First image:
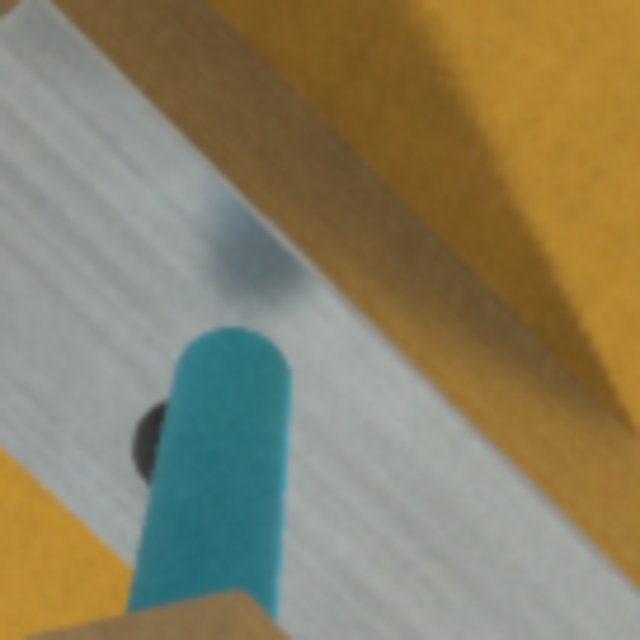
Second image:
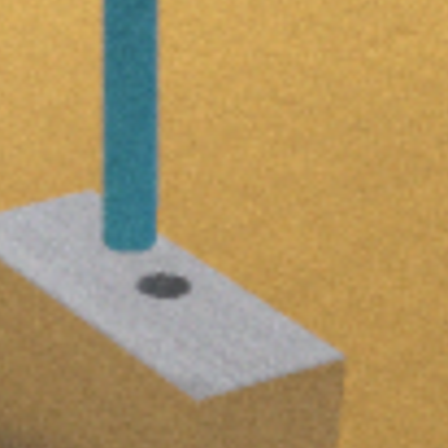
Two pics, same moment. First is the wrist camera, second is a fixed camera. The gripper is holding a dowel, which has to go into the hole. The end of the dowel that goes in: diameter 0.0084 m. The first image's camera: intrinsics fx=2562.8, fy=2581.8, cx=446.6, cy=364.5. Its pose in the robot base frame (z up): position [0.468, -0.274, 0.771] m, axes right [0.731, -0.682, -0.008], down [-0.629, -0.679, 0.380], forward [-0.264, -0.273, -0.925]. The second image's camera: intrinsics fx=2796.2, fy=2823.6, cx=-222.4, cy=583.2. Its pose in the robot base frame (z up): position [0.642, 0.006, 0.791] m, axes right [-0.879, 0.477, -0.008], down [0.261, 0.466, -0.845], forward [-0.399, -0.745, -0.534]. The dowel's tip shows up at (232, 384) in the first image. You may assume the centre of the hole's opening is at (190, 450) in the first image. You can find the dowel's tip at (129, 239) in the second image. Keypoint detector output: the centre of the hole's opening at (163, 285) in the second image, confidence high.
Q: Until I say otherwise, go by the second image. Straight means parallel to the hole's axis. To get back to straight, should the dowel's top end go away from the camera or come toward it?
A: Away
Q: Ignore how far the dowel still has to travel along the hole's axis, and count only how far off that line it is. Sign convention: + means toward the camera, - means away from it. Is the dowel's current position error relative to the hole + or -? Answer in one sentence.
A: The error is +.
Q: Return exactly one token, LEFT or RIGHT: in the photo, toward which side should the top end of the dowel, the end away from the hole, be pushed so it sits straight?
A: RIGHT
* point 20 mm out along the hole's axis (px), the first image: (161, 569)
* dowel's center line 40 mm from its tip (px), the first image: (202, 612)
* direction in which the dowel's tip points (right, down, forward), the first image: [-0.04, -0.31, 0.95]
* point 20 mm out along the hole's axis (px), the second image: (172, 168)
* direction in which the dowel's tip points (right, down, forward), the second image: [0.07, 0.81, 0.58]
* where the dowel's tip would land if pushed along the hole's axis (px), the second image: (125, 312)
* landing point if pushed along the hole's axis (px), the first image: (246, 320)
